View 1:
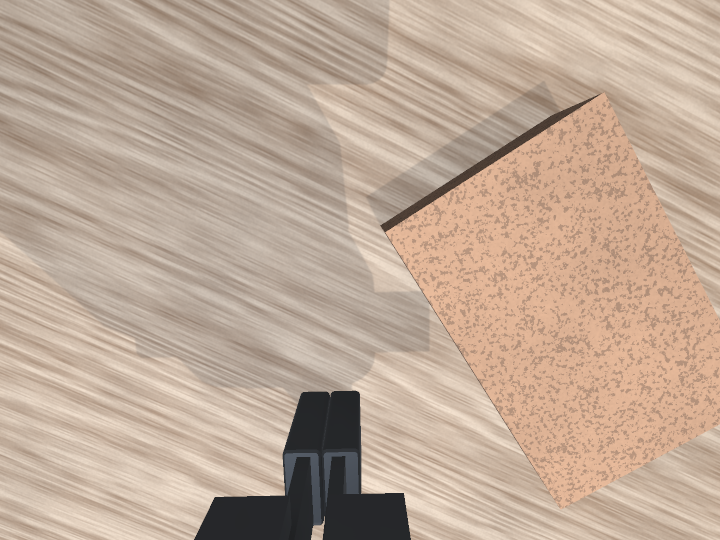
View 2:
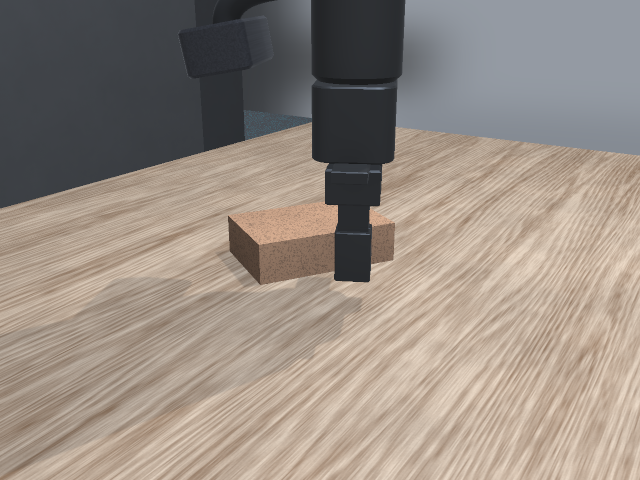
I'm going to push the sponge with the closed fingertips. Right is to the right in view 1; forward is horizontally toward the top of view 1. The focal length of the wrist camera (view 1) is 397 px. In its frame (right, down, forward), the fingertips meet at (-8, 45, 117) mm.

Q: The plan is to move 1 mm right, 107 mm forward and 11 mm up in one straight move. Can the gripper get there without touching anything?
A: Yes.
